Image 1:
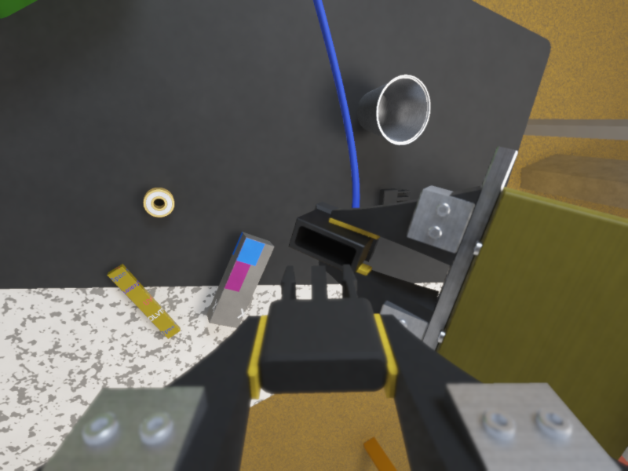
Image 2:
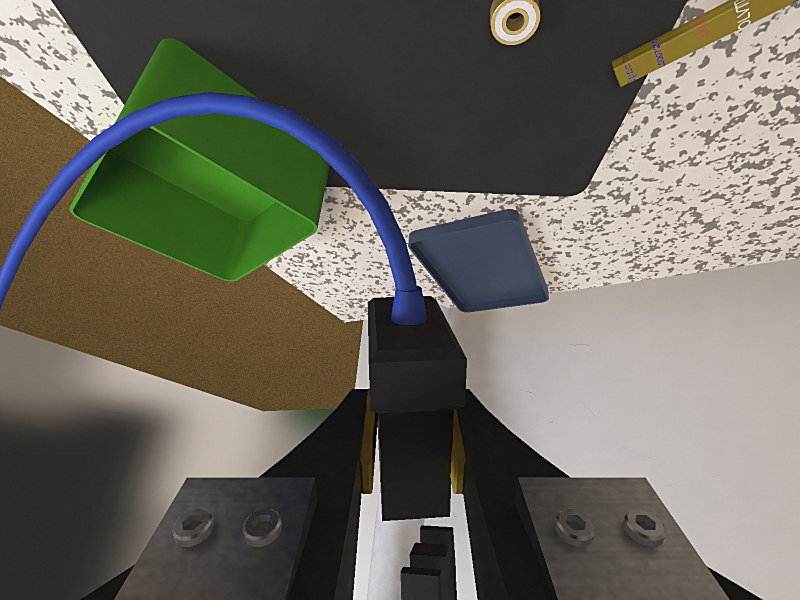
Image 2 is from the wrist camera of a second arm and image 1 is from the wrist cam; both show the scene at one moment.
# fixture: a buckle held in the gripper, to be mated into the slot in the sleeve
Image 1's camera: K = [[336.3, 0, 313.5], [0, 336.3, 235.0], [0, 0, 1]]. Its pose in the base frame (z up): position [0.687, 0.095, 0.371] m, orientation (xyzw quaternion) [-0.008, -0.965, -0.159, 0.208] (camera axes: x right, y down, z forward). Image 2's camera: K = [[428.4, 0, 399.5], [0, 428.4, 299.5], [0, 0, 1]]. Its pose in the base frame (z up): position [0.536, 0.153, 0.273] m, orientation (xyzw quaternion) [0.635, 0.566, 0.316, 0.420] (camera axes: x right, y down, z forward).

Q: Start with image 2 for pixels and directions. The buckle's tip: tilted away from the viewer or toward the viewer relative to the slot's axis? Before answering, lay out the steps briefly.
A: Tip at [429, 547]
10 mm back along its center line: [431, 596]
If it were straight, that would be at [428, 582]
The difference has a component of 16.1 px toward the viewer
At about 4.32 px/mm, that's 16.1 / 4.32 = 3.7 mm
Its tail end leans asin(3.7 / 10) = 22° that way, so its tip points away from the viewer
=> Away
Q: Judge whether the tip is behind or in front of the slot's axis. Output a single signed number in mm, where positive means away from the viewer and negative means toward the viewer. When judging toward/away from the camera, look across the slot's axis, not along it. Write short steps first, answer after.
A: Image 2: tip at [429, 547], slot at [408, 469]
Image 1: tip at [318, 275], slot at [324, 246]
Let g be the gap along the axis, d the offset away from image 2's camera, and s the offset to the right in image 2
s ≈ 4.6 mm
In image 2 it looks 15.8 mm out along the axis: 0.77 g - 0.63 d + 0.02 s = 15.8
In image 1 it looks 7.6 mm out along the axis: 0.41 g + 0.56 d + 0.72 s = 7.6
Solving: g = 16.7 mm, d = -4.6 mm
=> -4.6
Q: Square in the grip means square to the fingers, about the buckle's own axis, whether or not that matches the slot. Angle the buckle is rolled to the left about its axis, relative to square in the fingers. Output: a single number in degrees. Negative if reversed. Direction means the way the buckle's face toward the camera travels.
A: 1
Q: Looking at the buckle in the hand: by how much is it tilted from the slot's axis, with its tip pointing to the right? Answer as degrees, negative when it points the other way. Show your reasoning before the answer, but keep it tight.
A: Tip at [429, 547]
10 mm back along its center line: [431, 596]
If it were straight, that would be at [428, 582]
The difference has a component of 2.8 px to the right
At about 4.58 px/mm, that's 2.8 / 4.58 = 0.6 mm
Its tail end leans asin(0.6 / 10) = 3° that way, so its tip points to the left
=> -3
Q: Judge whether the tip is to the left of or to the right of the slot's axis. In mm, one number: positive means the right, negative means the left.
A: 4.6
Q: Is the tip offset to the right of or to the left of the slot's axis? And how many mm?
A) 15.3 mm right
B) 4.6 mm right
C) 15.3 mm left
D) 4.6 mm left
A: B
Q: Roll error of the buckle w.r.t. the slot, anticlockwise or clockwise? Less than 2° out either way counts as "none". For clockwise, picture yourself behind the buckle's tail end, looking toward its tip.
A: Anticlockwise
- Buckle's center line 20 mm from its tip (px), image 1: [319, 309]
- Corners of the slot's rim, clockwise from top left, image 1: [299, 224], [357, 249], [349, 269], [293, 244]
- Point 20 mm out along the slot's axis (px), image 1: [304, 262]
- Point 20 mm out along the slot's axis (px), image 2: [408, 541]
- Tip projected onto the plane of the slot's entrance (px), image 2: [430, 484]
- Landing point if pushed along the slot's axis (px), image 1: [333, 261]
